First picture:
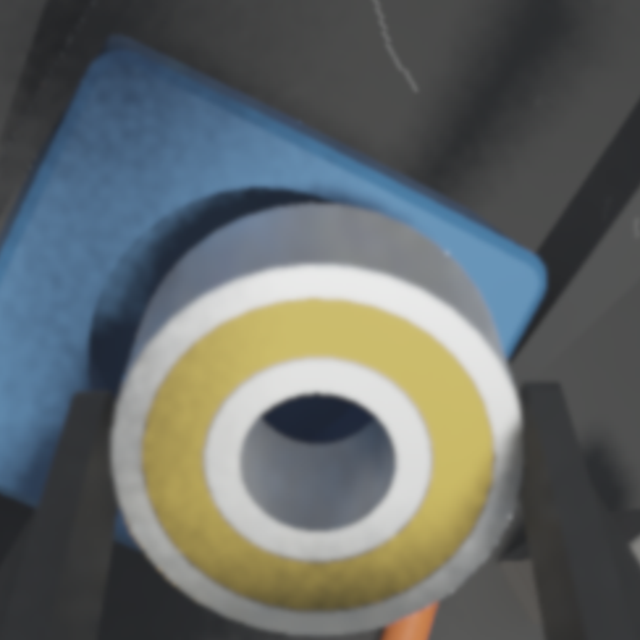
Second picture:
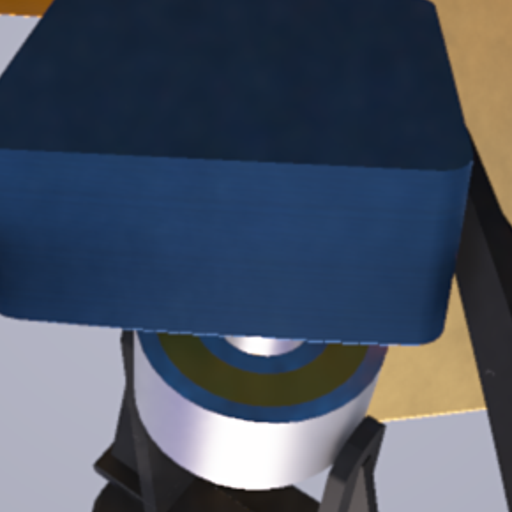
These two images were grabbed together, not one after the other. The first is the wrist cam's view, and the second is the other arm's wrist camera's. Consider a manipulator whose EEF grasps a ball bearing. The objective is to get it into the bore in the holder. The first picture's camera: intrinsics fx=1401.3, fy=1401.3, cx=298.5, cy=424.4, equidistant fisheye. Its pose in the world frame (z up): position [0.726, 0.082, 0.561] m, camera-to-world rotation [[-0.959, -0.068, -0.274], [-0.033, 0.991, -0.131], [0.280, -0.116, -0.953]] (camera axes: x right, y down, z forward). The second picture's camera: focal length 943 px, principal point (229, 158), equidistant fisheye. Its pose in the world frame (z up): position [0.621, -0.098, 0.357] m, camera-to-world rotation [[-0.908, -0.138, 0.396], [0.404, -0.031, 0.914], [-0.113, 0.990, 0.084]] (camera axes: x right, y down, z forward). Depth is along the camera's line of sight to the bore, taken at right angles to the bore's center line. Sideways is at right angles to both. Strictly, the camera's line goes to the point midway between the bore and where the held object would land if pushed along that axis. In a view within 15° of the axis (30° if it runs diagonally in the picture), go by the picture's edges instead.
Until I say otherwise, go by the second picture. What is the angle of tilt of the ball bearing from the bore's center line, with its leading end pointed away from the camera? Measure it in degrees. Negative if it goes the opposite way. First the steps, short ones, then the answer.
Leading end at (263, 316)
20 mm back along its center line: (252, 381)
If it were straight, that would be at (261, 395)
The difference has a component of 12.6 px farther from the camera
At about 3.67 px/mm, that's 12.6 / 3.67 = 3.4 mm
Its rear end leans asin(3.4 / 20) = 10° that way, so its leading end points closer to the camera
Answer: -10
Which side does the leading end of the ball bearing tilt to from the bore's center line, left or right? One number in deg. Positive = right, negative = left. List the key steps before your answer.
Leading end at (263, 316)
20 mm back along its center line: (252, 381)
If it were straight, that would be at (261, 395)
The difference has a component of 9.0 px left
At about 5.23 px/mm, that's 9.0 / 5.23 = 1.7 mm
Its rear end leans asin(1.7 / 20) = 5° that way, so its leading end points right
Answer: 5
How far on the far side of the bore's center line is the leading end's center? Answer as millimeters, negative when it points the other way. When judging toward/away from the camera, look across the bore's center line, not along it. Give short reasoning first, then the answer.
The second picture: leading end at (263, 316), bore at (243, 229)
The first picture: leading end at (317, 381), bore at (259, 356)
Let g be the gap along the axis, d the offset away from the second picture's camera, and s the offset to the right in the second picture
s ≈ 3.8 mm
In the second picture it looks 15.3 mm out along the axis: 0.81 g - 0.58 d + 0.01 s = 15.3
In the first picture it looks 5.3 mm across the axis (right is positive): -0.81 d + 0.59 s = 5.3
Solving: g = 16.1 mm, d = -3.8 mm
Answer: -3.8
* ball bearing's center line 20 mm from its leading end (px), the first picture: (318, 455)
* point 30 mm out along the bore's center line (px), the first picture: (292, 432)
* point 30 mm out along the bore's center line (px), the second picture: (242, 358)
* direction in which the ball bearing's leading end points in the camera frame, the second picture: [0.08, -0.75, -0.66]
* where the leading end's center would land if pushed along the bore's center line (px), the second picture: (265, 243)
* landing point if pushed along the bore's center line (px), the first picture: (298, 345)
